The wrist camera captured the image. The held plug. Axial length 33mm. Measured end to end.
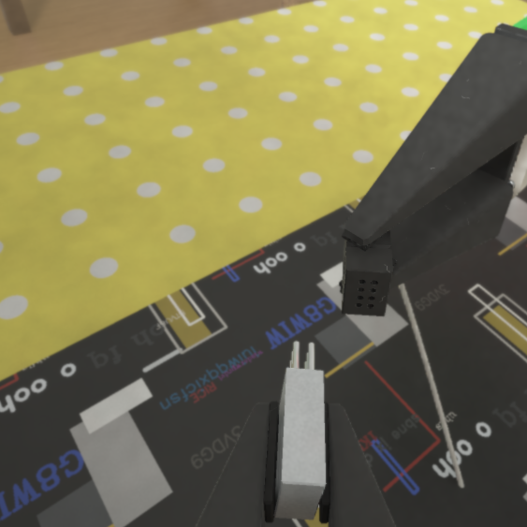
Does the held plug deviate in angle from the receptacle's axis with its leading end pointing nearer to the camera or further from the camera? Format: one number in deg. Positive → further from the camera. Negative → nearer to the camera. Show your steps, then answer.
Leading end at [301, 357]
30 mm back along its center line: [298, 487]
If it were straight, that would be at [289, 491]
The difference has a component of 3.5 px nearer to the camera
At about 2.1 px/mm, that's 3.5 / 2.1 = 1.7 mm
Its back end leans asin(1.7 / 30) = 3° that way, so its leading end points further from the camera
So: 3
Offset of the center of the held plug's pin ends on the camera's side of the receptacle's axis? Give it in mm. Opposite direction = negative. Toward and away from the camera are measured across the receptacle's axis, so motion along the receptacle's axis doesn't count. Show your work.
Leading end at [301, 357], receptacle at [366, 294]
Gap along the axis ≈ 30.0 mm
Pushed straight in, it lands at [309, 266]
Its miss has a component of 26.4 px nearer to the camera
Scale that way ≈ 2.35 px/mm
Offset = 26.4 / 2.35 = 11.2 mm
So: 11.2
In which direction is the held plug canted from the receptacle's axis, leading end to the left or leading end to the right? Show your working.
Leading end at [301, 357]
30 mm back along its center line: [298, 487]
If it were straight, that would be at [289, 491]
The difference has a component of 9.7 px to the right
At about 5.19 px/mm, that's 9.7 / 5.19 = 1.9 mm
Its back end leans asin(1.9 / 30) = 4° that way, so its leading end points to the left
So: Left
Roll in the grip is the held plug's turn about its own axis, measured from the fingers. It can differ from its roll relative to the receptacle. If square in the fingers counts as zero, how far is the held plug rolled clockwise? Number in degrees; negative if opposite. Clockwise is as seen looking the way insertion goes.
7
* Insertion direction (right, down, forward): [0.07, -0.66, 0.74]
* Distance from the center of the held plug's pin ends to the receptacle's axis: 20.1 mm
